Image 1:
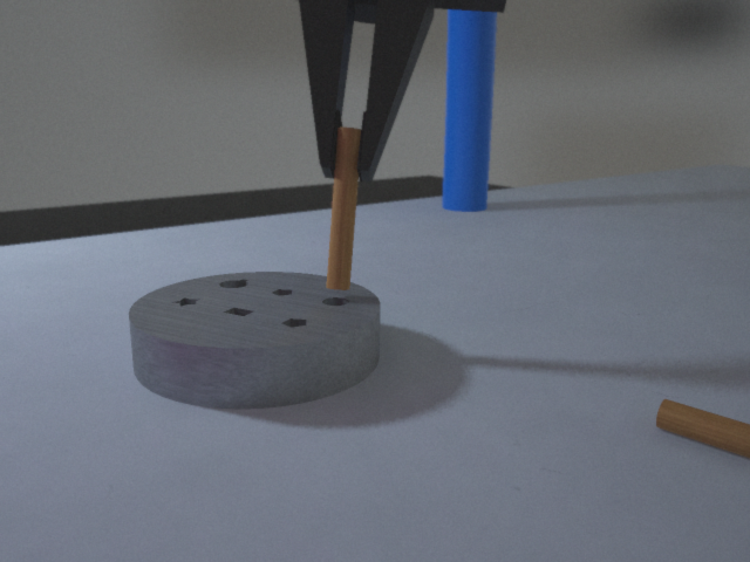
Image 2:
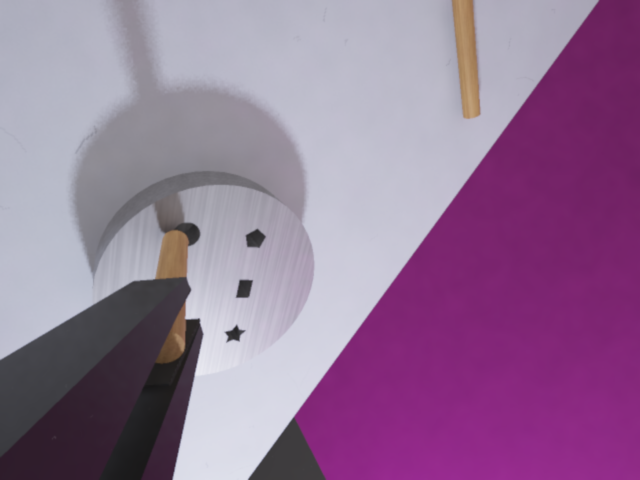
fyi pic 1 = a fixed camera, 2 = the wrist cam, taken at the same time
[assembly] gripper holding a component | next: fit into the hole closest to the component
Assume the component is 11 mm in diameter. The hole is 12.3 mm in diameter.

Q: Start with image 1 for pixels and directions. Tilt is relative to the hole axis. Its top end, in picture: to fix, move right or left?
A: left
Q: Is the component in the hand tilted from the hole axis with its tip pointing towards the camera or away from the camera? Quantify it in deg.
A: towards, 9°
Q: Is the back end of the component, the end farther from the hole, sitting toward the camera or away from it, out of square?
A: Away from it
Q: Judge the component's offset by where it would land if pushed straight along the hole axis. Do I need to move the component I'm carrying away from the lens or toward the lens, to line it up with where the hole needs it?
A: I need to move it toward the lens.
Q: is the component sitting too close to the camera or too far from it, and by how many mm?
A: too far from the camera, 5.6 mm
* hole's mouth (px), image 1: [335, 301]
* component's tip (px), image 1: [338, 288]
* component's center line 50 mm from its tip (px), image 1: [346, 180]
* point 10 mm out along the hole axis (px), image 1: [335, 280]
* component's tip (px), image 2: [175, 241]
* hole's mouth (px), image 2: [186, 234]
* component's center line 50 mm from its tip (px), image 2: [168, 302]
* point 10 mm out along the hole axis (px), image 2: [190, 243]
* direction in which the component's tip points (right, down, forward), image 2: [-0.29, -0.40, 0.87]
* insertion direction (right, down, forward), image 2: [-0.45, -0.40, 0.80]
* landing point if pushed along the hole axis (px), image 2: [173, 237]
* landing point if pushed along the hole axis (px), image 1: [338, 297]
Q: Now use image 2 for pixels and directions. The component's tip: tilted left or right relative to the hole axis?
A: right
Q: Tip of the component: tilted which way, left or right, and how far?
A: 9° to the right
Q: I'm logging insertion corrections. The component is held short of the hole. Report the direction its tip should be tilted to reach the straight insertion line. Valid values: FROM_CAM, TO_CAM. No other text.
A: TO_CAM
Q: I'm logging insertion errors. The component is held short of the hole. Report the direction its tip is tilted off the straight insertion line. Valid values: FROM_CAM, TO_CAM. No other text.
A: FROM_CAM
